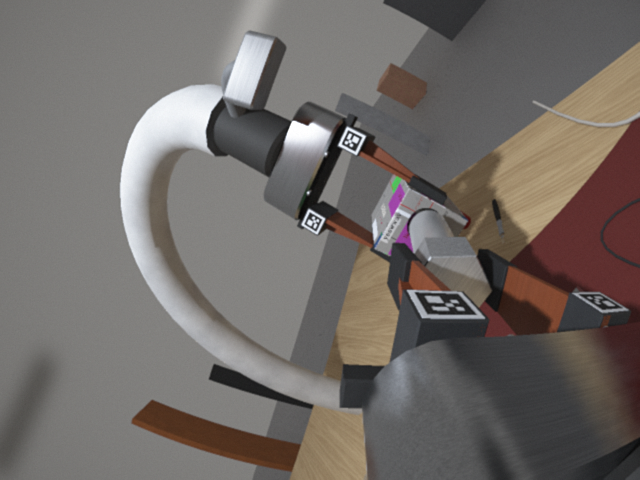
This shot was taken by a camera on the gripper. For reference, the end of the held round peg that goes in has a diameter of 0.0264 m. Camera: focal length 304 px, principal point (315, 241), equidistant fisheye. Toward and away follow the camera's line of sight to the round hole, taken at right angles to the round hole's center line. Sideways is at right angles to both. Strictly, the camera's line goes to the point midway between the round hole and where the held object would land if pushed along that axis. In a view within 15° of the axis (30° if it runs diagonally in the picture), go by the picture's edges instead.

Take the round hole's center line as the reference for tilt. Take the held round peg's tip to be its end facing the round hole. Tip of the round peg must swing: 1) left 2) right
1
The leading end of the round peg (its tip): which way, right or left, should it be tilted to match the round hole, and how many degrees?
Left, 2°
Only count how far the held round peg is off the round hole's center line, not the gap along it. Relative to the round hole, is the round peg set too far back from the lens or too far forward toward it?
Too far forward toward the lens, 2 mm.
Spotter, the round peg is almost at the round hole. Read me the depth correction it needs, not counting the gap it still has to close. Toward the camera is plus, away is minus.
-2 mm
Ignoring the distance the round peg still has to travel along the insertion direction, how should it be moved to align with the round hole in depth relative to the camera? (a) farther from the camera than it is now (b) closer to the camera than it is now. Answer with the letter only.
a
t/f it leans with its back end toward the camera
true
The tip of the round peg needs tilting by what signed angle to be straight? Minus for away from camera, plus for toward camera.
+5°
